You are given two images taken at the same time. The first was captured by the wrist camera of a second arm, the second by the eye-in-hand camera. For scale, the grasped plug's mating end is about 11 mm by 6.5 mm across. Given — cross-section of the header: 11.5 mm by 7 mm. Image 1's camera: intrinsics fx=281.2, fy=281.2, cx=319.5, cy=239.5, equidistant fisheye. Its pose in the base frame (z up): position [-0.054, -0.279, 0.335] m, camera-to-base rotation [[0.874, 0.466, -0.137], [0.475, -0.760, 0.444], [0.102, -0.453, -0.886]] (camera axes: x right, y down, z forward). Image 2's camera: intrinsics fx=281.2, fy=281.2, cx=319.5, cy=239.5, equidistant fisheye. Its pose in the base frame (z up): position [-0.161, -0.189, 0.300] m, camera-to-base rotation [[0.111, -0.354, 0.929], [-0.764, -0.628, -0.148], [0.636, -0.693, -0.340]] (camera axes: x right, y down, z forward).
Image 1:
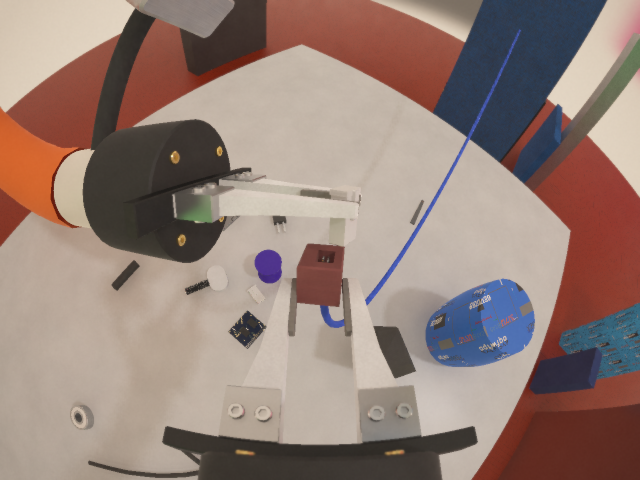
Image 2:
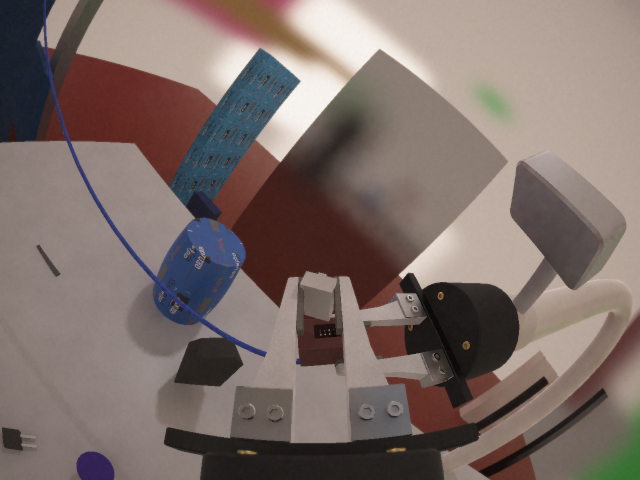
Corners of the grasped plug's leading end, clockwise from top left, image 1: (328,243), (341,235), (355,239), (343,247)
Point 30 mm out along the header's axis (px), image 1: (329,180)

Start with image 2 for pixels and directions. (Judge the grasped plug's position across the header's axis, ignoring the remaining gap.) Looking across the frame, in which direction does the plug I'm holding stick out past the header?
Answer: To the left.

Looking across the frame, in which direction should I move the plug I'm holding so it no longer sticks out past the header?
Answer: To the right.
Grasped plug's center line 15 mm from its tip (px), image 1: (345,204)
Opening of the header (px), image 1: (325,256)

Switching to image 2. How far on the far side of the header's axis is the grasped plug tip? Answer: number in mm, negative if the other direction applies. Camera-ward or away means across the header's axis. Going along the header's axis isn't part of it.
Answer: 5.7

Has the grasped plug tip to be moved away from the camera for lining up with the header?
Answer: No
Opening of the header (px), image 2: (327,330)
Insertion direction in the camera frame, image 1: [-0.04, 0.93, 0.35]
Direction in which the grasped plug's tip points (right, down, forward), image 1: [-0.04, 0.93, 0.35]
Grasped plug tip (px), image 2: (319,312)
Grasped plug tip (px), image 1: (342,241)

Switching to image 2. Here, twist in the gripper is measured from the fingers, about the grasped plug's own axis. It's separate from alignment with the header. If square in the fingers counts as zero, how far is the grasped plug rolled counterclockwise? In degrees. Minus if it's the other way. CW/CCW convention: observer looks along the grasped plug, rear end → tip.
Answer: -19.9
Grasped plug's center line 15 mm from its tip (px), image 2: (318,291)
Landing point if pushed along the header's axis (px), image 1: (341,254)
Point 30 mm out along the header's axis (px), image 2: (328,288)
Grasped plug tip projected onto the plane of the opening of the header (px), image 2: (319,319)

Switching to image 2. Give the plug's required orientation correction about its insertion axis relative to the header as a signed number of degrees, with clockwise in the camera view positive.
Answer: -24.1°
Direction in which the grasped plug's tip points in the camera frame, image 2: [0.01, 0.75, 0.66]

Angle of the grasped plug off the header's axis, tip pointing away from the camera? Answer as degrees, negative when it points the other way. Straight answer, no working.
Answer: 0.0

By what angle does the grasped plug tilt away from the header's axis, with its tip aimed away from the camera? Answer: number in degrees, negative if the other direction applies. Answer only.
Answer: 0.0

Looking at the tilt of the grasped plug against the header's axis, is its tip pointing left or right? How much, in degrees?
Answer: 0.0°
